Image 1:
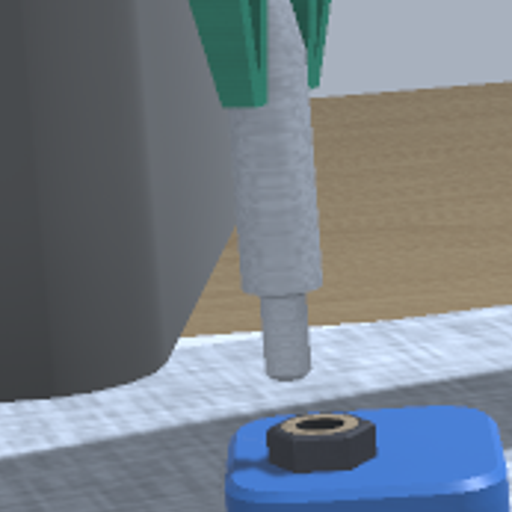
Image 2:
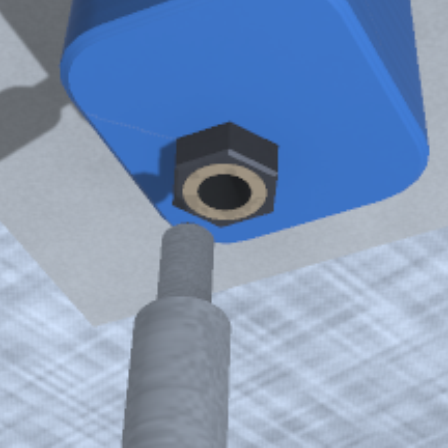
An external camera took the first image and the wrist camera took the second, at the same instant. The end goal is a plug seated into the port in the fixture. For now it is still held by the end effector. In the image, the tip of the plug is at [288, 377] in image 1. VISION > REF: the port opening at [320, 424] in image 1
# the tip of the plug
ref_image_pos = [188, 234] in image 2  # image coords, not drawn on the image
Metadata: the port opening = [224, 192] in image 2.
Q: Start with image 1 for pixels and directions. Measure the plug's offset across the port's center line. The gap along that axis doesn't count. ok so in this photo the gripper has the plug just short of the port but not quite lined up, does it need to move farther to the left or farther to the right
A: farther to the right
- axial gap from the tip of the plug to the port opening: 5.6 mm
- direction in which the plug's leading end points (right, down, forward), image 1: [0.09, 0.98, 0.17]
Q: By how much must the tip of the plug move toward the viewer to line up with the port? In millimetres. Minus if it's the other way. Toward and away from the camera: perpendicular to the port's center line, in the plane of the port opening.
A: 1.5
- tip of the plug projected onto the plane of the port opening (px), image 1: [292, 423]
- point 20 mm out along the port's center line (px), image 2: [217, 357]
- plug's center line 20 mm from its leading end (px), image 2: [176, 412]
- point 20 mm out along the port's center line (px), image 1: [308, 259]
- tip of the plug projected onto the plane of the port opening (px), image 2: [191, 192]
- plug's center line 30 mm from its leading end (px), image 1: [270, 128]
